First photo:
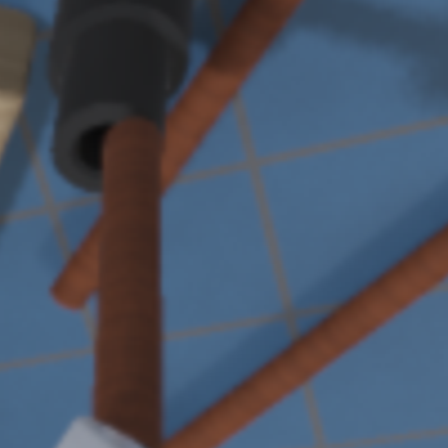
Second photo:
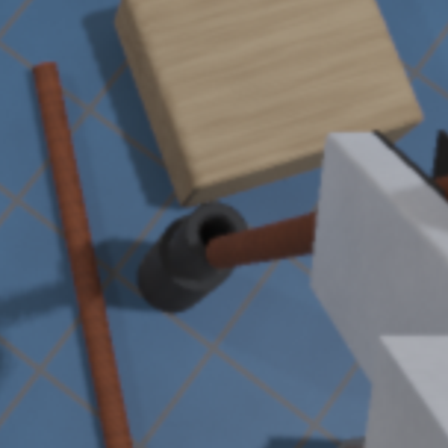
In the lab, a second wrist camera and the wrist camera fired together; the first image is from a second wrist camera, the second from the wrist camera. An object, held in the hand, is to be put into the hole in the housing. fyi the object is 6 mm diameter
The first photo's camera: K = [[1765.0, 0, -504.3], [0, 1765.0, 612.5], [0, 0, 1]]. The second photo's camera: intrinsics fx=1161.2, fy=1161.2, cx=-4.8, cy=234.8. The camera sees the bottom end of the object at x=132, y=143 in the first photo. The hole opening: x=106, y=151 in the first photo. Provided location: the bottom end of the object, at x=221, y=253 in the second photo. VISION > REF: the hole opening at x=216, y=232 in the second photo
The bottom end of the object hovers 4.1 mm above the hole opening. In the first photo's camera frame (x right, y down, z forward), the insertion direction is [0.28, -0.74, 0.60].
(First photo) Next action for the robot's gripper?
Tilt the object's back end 2° to the left and 8° away from the viewer, pivoting on its leading end. Shift the object 2.8 mm to the left and 3.9 mm away from the viewer. Then guide it straight in.
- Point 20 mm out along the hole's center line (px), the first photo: x=92, y=259
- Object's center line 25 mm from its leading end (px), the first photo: x=130, y=255
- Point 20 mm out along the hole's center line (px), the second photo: x=241, y=208
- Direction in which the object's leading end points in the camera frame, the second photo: [-0.08, 0.07, 0.99]
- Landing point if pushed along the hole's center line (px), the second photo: x=217, y=257
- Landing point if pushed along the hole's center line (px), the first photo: x=135, y=122
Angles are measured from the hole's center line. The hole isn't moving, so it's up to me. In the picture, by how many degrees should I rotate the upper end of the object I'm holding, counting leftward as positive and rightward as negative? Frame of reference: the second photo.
3°
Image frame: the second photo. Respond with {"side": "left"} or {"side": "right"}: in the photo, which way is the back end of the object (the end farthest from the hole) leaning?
{"side": "right"}
